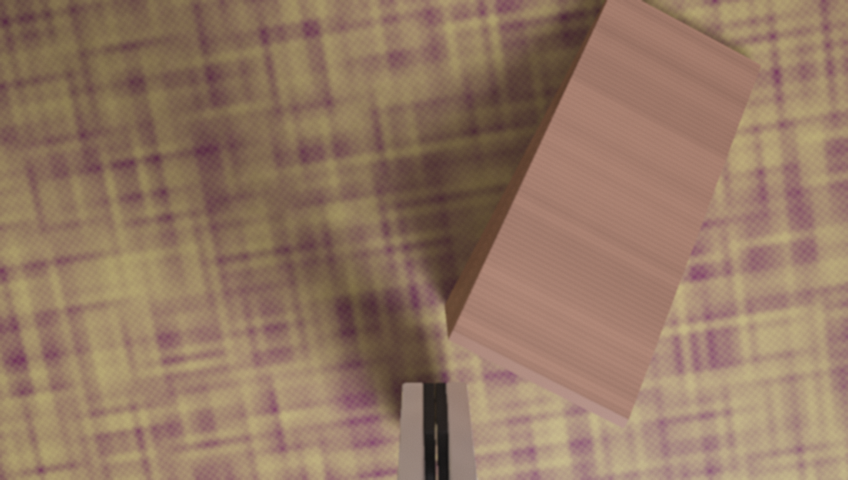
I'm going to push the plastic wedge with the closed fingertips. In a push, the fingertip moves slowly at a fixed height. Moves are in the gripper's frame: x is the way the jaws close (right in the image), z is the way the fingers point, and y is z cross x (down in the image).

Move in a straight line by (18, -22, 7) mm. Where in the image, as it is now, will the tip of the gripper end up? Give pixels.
(512, 315)

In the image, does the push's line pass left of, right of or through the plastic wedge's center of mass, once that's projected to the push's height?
Through it

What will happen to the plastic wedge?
It slides along with almost no turn.
